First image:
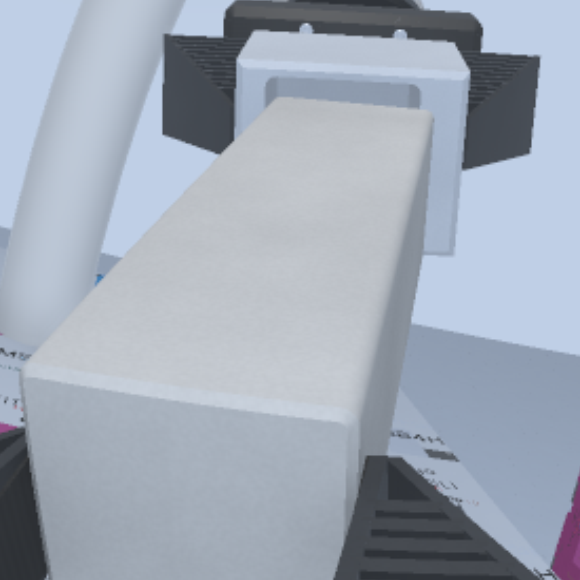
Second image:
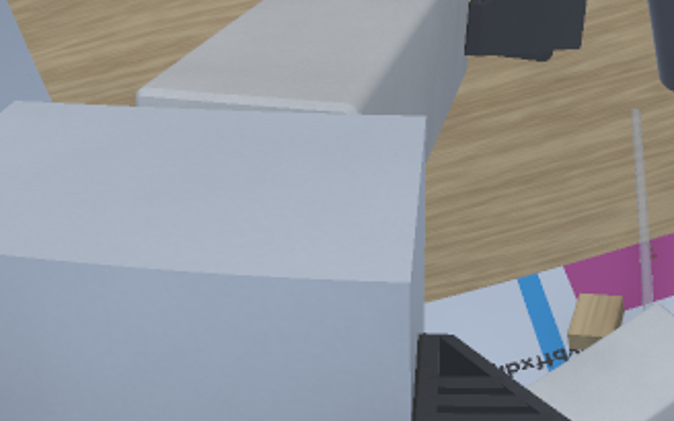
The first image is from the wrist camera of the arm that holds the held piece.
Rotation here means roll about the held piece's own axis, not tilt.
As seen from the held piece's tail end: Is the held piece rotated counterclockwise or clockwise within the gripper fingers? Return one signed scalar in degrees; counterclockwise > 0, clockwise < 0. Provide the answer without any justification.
-4.5
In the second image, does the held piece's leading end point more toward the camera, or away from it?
toward
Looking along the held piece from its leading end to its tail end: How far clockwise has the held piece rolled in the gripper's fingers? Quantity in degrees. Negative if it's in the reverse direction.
-4.5
